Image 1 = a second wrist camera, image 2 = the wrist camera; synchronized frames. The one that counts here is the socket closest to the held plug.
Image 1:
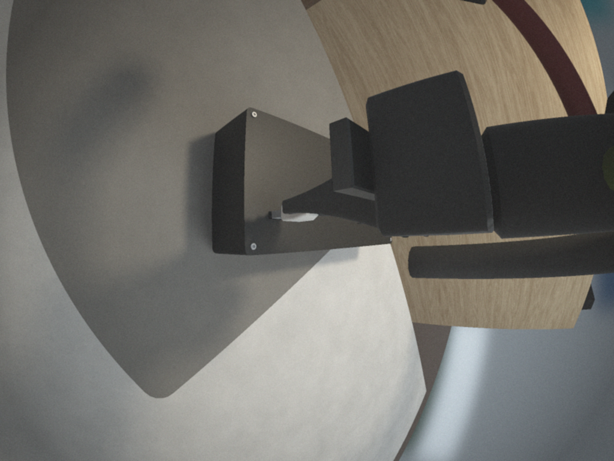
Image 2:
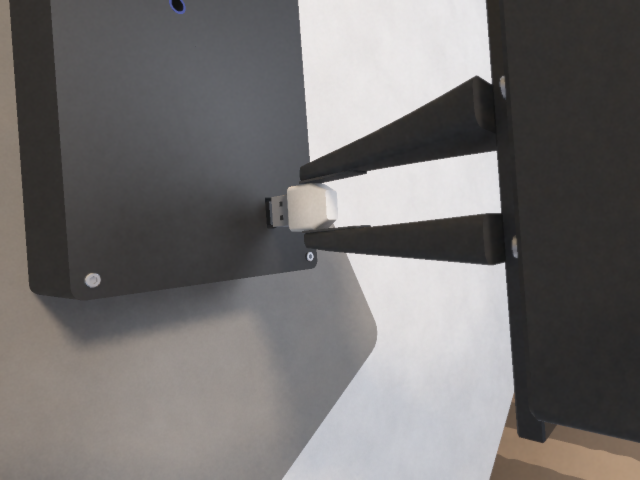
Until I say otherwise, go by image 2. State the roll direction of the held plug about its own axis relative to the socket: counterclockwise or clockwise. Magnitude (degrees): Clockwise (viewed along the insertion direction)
0°
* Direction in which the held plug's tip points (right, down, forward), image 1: [-0.72, 0.06, 0.69]
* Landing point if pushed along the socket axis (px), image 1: (275, 215)
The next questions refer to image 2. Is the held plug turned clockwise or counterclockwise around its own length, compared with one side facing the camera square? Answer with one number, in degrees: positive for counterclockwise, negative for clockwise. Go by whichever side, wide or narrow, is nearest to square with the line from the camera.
-6
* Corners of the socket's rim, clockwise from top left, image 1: (268, 211), (282, 212), (283, 219), (268, 219)
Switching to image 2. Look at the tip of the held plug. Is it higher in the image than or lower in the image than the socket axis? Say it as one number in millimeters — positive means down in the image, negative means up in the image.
+0.1
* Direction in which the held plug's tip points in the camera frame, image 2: [-0.73, 0.04, 0.68]
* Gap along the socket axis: 3.0 mm
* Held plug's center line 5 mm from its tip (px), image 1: (283, 214)
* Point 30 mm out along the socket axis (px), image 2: (325, 204)
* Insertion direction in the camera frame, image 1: [-0.73, 0.06, 0.68]
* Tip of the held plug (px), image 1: (278, 215)
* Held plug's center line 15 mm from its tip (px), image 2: (302, 208)
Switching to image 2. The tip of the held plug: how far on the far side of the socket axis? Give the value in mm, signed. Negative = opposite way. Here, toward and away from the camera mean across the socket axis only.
+0.2
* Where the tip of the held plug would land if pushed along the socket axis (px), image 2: (271, 213)
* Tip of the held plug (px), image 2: (276, 212)
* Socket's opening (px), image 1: (275, 215)
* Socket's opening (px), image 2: (270, 212)
